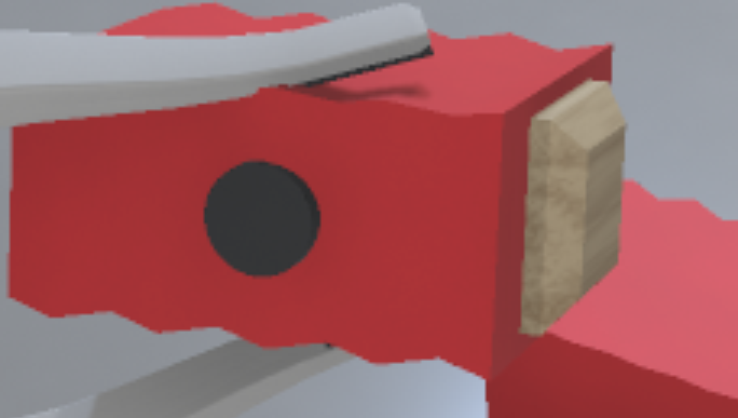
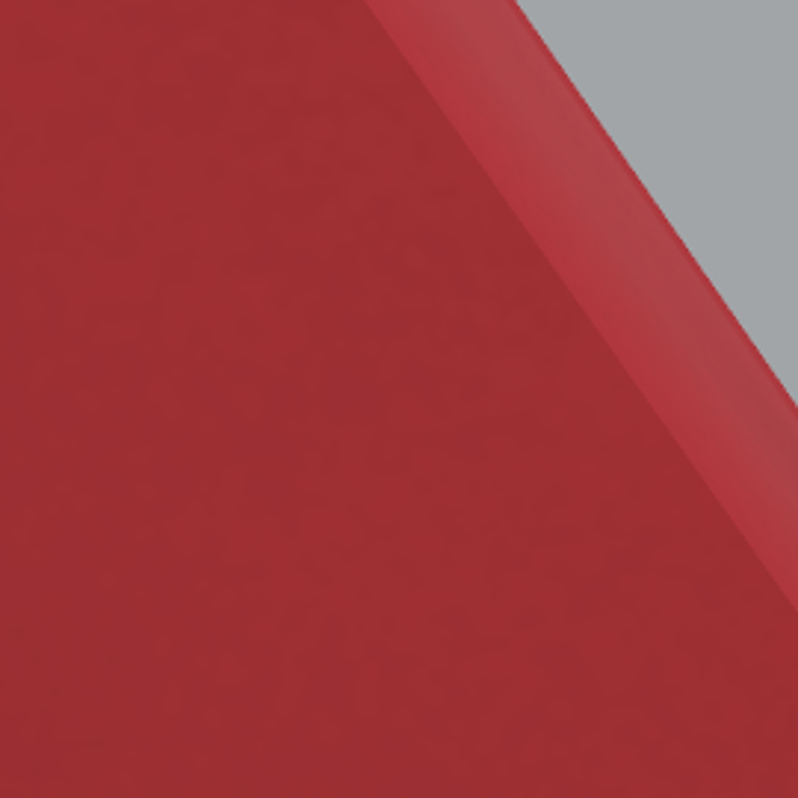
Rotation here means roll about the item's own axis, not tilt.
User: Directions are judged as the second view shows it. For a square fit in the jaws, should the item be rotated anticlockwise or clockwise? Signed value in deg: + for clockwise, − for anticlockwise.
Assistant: 31.8
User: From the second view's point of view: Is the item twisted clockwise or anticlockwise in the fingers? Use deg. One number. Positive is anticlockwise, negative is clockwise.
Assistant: 31.8
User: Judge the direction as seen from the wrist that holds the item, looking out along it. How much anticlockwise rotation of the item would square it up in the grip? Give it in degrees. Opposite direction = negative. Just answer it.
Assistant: -31.8
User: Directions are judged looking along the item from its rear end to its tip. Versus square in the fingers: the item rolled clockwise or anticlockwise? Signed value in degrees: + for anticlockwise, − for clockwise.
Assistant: 31.8
